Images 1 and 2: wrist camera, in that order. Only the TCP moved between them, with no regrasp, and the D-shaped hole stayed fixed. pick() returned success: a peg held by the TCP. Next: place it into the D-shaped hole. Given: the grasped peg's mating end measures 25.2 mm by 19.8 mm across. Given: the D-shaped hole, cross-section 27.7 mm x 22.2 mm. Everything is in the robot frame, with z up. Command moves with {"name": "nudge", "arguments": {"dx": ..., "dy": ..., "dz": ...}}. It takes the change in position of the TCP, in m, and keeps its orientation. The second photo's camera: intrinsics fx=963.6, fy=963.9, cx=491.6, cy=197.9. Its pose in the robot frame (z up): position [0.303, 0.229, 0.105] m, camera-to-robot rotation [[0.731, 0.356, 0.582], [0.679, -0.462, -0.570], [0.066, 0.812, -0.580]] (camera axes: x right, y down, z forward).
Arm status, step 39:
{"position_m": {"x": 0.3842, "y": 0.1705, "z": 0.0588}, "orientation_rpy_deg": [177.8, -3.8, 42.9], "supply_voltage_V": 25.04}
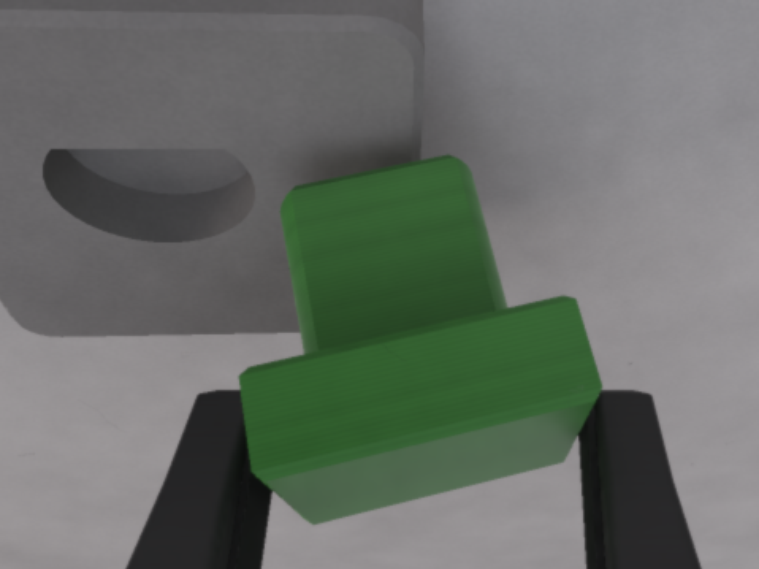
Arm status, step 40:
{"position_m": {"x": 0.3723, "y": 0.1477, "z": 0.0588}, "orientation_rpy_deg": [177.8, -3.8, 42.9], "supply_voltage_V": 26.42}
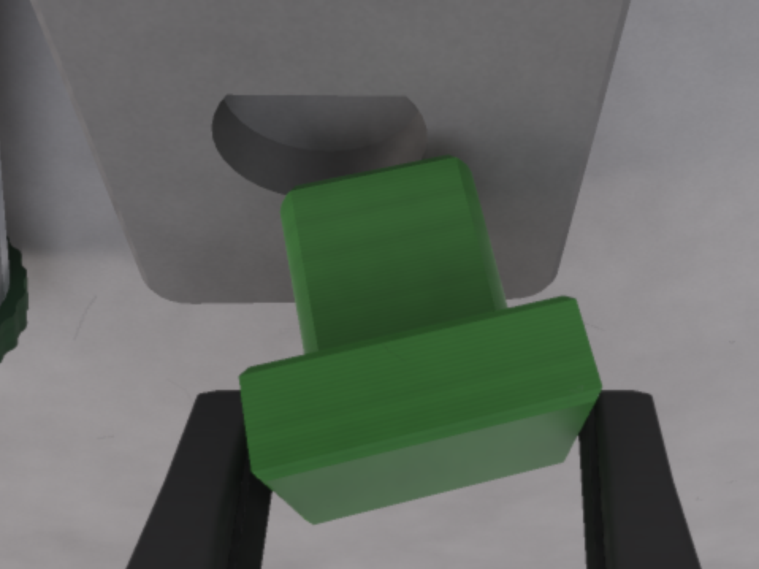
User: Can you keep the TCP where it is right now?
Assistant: {"name": "nudge", "arguments": {"dx": 0.0000, "dy": 0.0000, "dz": 0.0000}}
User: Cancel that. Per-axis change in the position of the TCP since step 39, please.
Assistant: {"x": -0.0119, "y": -0.0228, "z": 0.0000}
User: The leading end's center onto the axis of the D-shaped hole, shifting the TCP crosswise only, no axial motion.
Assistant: {"name": "nudge", "arguments": {"dx": -0.0076, "dy": -0.0019, "dz": 0.0000}}
